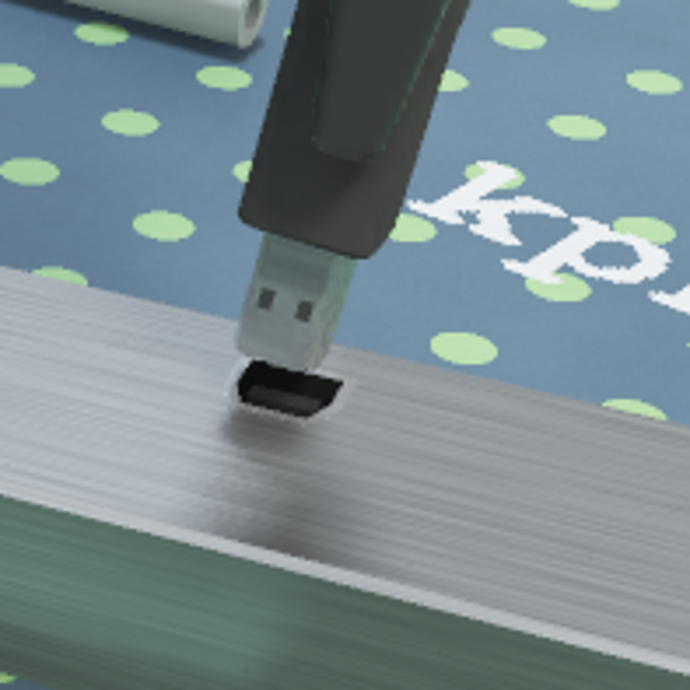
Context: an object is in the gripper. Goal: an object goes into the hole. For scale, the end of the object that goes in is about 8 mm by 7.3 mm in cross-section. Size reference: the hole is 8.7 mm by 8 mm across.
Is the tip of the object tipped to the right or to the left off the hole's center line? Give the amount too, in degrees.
Left, 7°

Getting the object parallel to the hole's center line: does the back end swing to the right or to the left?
Left

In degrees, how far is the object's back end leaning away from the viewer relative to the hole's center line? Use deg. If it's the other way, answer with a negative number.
+9

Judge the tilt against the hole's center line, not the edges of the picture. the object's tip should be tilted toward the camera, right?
no

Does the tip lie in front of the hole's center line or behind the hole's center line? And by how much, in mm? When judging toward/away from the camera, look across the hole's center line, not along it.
Behind, 0.3 mm

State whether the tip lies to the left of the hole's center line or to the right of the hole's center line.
Left

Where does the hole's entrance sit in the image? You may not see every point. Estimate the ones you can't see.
[285, 390]

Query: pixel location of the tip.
[276, 353]

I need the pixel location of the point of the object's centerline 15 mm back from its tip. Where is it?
[324, 194]

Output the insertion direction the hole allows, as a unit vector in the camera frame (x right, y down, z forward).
[-0.02, 0.80, 0.60]

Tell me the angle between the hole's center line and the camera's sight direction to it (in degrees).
61°

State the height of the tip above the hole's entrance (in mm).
3.5 mm

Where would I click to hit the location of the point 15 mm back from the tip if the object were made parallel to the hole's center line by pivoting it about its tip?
[300, 200]

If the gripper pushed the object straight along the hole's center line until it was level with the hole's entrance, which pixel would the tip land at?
[271, 386]
